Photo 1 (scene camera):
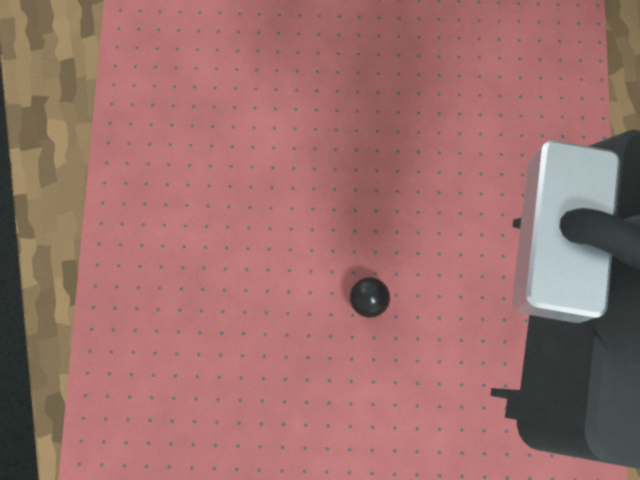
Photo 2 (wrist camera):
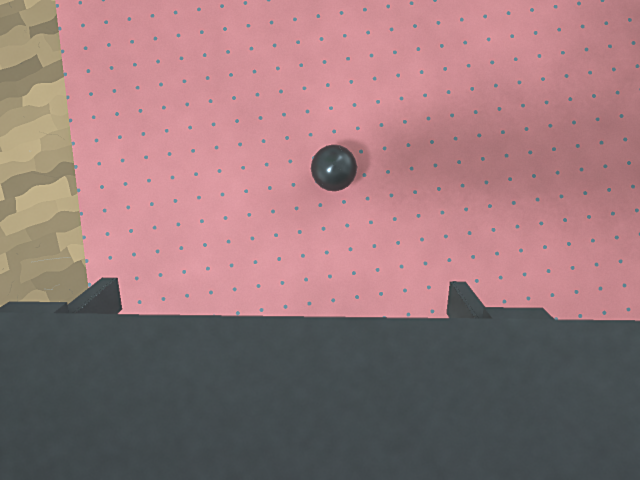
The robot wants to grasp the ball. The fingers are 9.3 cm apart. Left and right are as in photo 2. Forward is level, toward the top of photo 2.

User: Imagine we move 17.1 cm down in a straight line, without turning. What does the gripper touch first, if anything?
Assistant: Nothing
